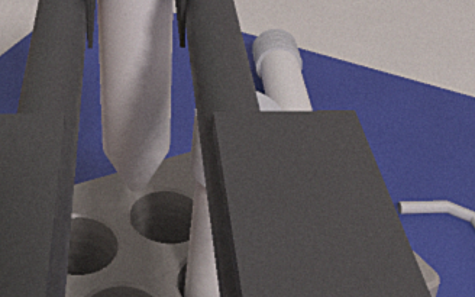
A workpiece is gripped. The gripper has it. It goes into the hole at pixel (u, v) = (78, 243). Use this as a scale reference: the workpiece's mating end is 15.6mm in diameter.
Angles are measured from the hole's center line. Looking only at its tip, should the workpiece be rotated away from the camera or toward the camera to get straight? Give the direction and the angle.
Toward the camera, 7°
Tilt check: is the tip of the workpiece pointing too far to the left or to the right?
right
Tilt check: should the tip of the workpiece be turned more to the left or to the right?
left
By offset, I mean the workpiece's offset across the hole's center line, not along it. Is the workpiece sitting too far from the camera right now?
Yes
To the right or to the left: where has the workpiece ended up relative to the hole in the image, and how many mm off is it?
To the right, 13.4 mm
